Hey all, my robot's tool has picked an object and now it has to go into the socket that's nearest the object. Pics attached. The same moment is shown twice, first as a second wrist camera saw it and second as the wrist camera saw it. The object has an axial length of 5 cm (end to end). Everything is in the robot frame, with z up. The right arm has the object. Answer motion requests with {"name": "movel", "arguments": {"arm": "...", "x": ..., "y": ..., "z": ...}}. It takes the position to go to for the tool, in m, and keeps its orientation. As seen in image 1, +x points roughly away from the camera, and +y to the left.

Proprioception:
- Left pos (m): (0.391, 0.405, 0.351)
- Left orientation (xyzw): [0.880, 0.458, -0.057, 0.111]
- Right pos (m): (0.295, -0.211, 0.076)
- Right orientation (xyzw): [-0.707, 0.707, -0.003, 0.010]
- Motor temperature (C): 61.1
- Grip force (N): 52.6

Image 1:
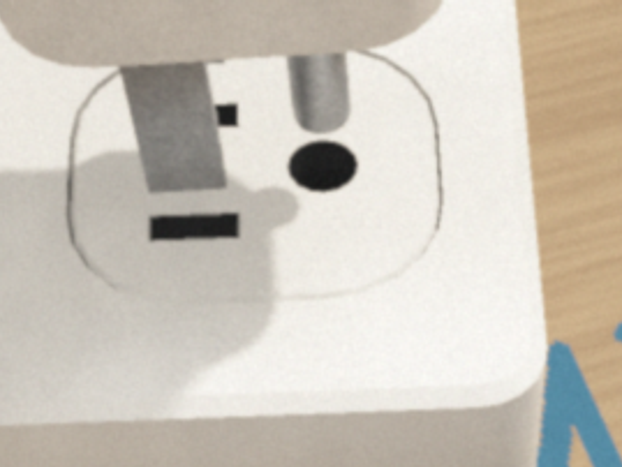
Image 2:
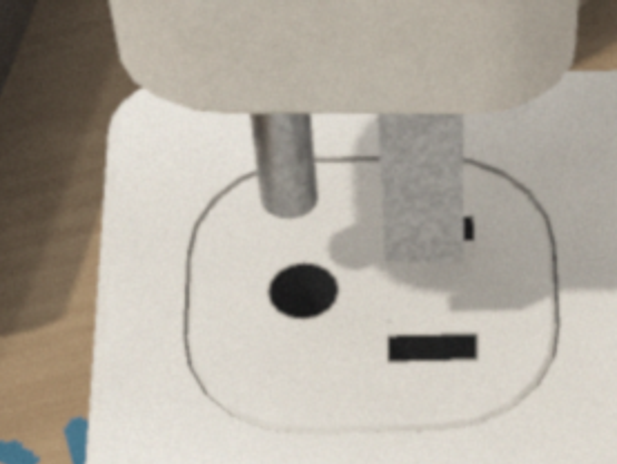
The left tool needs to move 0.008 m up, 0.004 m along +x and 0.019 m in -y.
{"name": "movel", "arguments": {"arm": "left", "x": 0.395, "y": 0.386, "z": 0.359}}
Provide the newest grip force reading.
52.6 N
